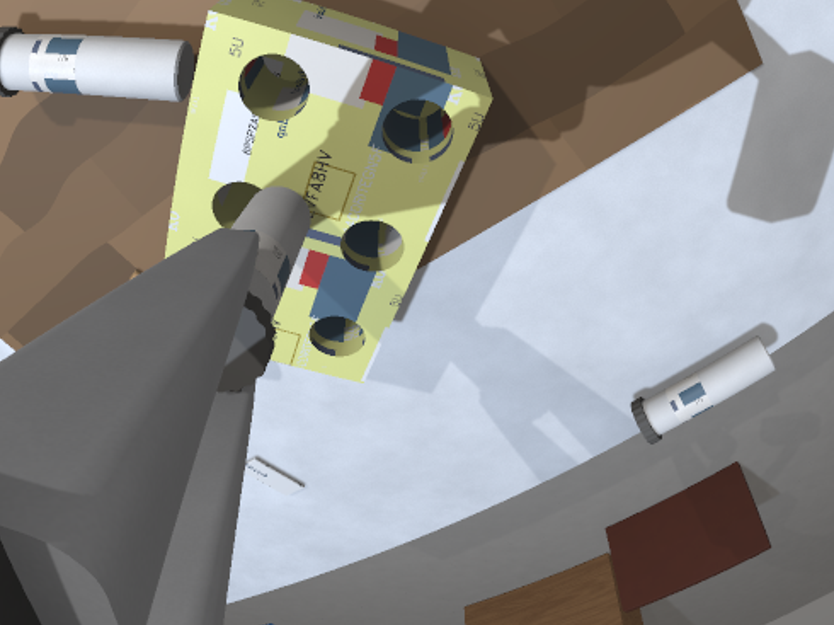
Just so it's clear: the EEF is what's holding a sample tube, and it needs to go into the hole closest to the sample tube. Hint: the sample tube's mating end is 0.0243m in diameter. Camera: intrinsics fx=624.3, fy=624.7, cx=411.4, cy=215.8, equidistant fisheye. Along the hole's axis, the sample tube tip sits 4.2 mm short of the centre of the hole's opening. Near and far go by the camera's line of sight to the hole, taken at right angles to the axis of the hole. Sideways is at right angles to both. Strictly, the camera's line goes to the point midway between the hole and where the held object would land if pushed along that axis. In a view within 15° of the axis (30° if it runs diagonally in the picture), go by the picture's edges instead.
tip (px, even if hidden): (279, 216)
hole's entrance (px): (243, 209)
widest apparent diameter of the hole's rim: 64 px
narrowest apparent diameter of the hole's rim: 53 px
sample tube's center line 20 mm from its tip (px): (268, 236)
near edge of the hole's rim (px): (251, 183)
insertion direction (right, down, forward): [-0.01, -0.55, 0.84]
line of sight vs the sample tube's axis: 24°
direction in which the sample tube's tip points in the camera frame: [0.00, -0.35, 0.94]
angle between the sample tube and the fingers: 0°
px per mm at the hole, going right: 2.6
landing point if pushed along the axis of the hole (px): (281, 210)
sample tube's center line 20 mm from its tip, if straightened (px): (269, 247)
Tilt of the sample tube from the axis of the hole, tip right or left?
right
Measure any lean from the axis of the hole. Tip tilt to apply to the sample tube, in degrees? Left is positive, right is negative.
+6°
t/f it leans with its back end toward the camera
true
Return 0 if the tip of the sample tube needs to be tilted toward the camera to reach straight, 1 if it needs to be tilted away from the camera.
0
